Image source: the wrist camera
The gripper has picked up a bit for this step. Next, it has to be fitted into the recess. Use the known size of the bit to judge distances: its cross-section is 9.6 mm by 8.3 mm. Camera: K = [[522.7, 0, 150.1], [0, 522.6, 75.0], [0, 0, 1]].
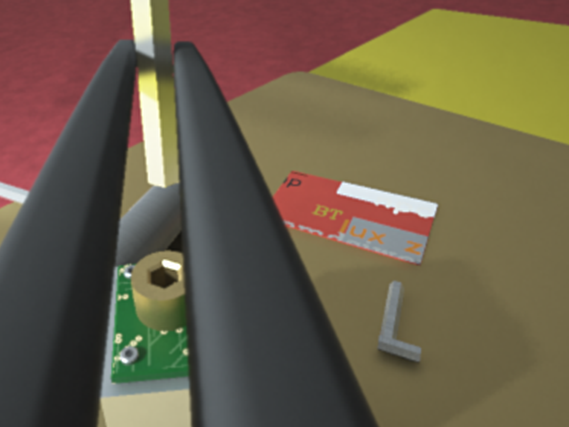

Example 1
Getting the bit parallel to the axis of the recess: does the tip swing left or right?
Right
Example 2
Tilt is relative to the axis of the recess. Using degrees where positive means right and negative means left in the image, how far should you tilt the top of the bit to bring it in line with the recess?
-2.3°
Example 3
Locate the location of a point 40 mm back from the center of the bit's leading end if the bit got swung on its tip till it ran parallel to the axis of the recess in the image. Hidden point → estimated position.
(146, 35)
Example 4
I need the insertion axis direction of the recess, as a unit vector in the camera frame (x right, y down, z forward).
[0.12, 0.92, 0.37]
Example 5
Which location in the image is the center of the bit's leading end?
(164, 178)
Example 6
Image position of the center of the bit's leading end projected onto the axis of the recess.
(147, 156)
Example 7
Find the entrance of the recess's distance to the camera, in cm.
17.7 cm
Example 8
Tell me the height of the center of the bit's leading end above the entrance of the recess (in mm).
43.1 mm
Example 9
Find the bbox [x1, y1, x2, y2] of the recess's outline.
[150, 263, 178, 285]
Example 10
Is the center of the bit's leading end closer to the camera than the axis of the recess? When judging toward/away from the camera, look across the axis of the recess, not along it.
Yes
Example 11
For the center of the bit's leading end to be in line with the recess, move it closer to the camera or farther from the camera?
Farther
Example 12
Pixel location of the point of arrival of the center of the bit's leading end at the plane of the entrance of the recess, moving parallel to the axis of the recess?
(180, 302)
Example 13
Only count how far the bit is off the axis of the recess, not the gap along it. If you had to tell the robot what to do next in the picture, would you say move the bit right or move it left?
I'd say move it left.
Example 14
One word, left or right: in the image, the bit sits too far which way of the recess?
right
